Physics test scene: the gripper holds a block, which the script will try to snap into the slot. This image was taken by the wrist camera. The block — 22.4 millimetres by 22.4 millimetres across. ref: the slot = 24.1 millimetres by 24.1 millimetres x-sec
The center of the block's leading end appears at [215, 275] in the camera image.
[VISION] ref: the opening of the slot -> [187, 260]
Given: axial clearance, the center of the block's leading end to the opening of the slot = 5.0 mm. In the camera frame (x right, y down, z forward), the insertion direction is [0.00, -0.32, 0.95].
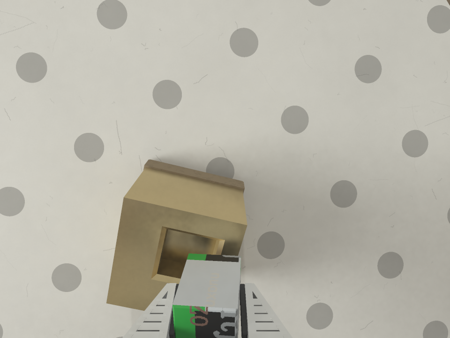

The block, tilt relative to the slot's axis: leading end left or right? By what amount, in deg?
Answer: Right, 5°
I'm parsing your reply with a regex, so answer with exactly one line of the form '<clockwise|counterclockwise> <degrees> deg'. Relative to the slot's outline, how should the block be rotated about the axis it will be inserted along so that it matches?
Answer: clockwise 14 deg
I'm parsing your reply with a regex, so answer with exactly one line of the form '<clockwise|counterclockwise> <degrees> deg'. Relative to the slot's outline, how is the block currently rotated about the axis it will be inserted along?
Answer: counterclockwise 14 deg
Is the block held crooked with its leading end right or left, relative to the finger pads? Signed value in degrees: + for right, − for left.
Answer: 5
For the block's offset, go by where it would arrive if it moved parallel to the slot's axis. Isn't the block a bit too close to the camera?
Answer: No
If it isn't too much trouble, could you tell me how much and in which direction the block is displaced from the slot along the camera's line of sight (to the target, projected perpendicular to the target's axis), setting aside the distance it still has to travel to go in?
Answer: 2.9 mm away from the camera
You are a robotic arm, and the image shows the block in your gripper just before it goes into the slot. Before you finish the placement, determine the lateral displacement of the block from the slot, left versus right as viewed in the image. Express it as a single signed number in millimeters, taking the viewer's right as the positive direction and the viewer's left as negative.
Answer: +13.2 mm
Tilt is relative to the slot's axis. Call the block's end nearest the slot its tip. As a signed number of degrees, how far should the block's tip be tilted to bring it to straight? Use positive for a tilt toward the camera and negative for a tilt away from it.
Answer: -2°
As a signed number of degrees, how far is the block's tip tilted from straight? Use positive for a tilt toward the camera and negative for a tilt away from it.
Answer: +2°
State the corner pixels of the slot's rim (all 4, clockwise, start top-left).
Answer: [165, 231], [219, 243], [207, 287], [156, 276]
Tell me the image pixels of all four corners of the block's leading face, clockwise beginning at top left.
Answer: [190, 253], [239, 256], [238, 296], [192, 293]
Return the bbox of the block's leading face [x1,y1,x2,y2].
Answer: [190, 253, 239, 296]
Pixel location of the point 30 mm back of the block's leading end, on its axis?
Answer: [205, 330]
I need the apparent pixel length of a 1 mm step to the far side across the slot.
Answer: 1.9
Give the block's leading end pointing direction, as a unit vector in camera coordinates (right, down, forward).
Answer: [0.08, -0.35, 0.93]
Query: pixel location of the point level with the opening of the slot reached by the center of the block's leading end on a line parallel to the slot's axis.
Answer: [215, 268]
